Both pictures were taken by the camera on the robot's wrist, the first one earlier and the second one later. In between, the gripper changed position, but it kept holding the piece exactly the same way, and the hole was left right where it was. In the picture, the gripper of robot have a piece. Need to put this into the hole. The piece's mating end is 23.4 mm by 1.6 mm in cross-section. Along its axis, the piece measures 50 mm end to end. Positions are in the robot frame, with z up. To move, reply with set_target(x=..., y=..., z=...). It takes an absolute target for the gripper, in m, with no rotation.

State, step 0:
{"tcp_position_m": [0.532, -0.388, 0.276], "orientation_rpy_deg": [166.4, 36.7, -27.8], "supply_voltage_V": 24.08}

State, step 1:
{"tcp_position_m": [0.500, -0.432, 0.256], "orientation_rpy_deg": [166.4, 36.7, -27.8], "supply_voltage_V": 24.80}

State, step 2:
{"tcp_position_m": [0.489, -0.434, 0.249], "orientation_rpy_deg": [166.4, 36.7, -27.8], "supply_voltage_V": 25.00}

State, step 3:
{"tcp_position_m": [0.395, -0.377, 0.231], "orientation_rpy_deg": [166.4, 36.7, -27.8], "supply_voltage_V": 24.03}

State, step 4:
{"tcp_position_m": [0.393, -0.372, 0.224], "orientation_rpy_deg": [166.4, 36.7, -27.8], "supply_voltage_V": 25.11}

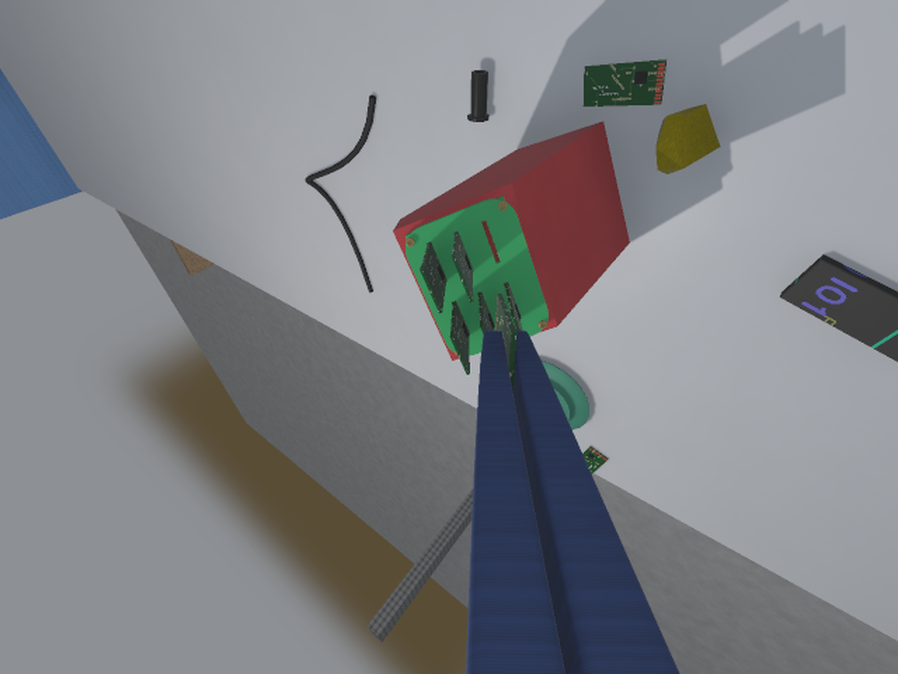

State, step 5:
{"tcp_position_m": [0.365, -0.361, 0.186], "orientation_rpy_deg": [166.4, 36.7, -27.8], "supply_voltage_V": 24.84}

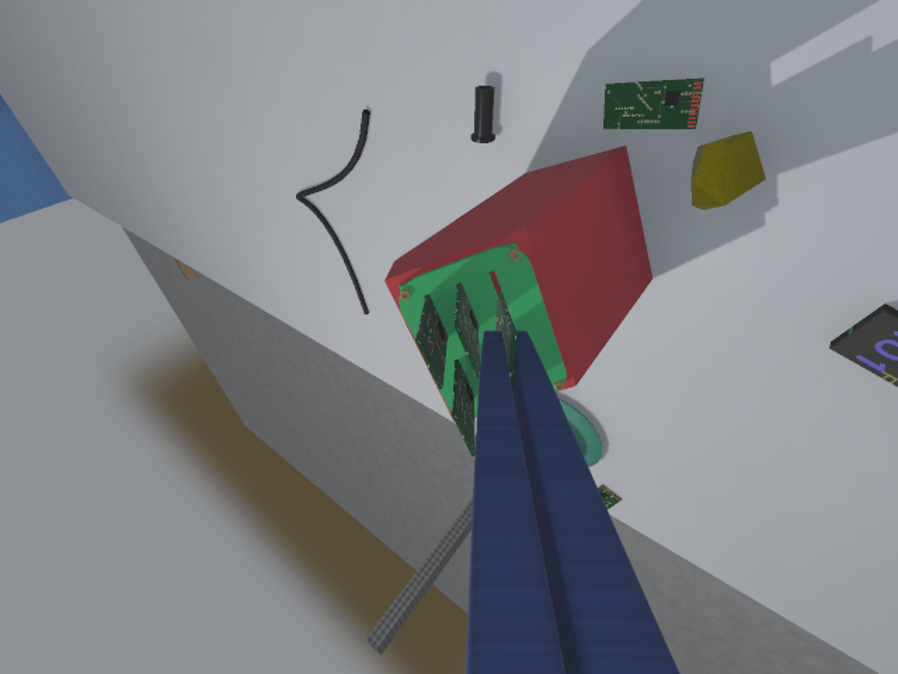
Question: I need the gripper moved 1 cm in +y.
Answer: set_target(x=0.365, y=-0.351, z=0.186)
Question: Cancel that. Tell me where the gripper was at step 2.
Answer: [0.489, -0.434, 0.249]
